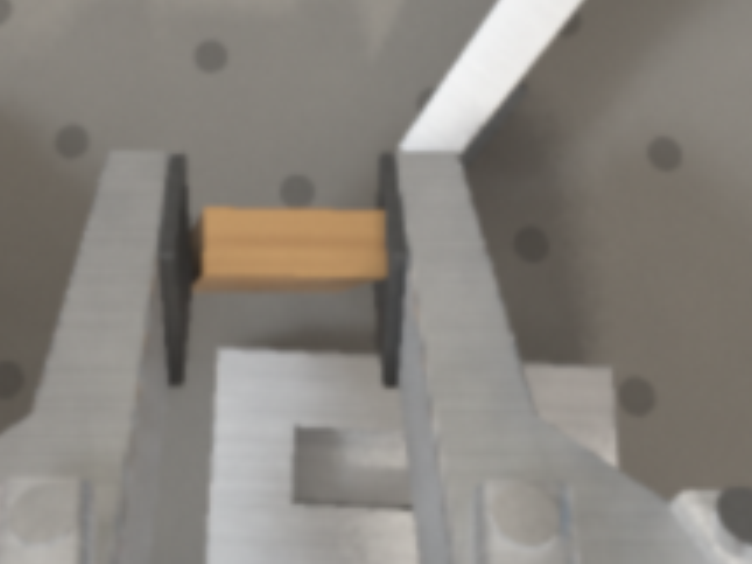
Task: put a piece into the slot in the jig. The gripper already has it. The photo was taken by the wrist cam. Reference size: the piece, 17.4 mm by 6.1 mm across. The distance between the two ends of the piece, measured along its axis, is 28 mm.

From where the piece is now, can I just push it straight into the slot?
Not yet. Tilt the piece's back end 8° left, pivoting on its tip. Roll it 3° clockwise, as seen from its back end. Move the piece 13.2 mm right and 22.2 mm down in the image. Then slide it straight in.

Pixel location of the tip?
(261,265)

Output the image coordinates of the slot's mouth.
(378,469)

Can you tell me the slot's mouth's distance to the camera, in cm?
14.2 cm

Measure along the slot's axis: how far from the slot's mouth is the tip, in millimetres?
Unclear when looking along the axis: about 0 to 5 mm. A side view would help.

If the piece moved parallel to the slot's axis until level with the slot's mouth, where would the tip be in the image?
(261,267)
